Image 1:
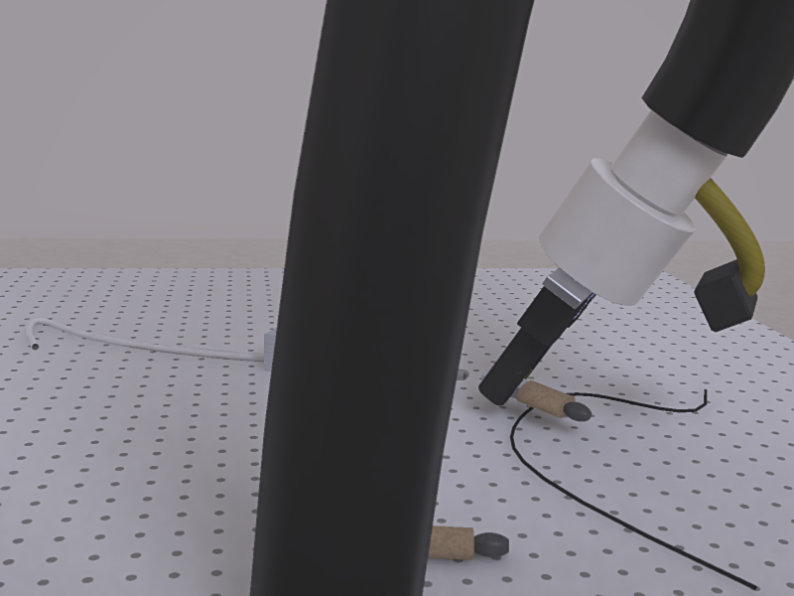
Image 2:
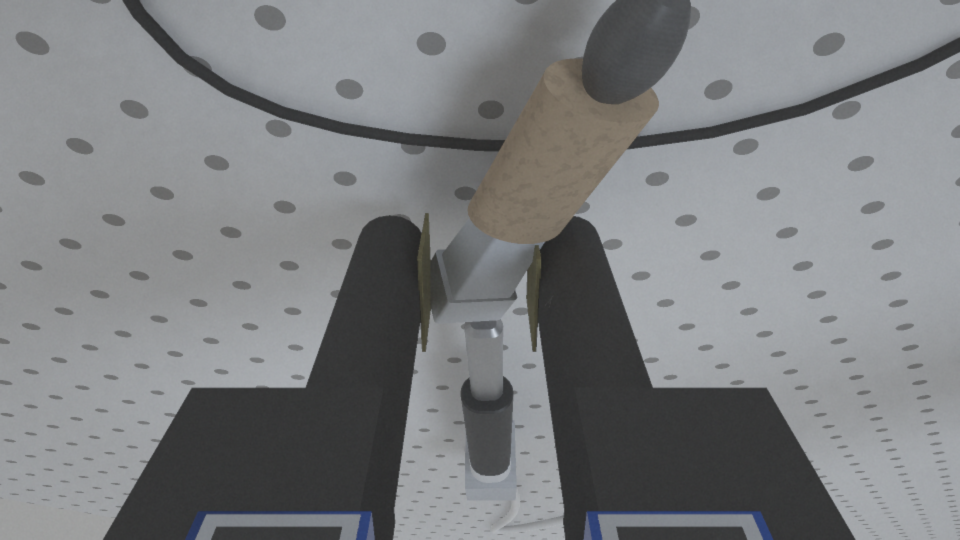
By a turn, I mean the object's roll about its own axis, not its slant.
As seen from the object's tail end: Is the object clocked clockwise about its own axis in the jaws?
No
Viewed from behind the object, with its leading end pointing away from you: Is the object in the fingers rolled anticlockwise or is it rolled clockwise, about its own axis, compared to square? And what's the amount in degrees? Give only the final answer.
15° anticlockwise
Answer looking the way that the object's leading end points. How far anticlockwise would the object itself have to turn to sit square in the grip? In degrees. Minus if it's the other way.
-15
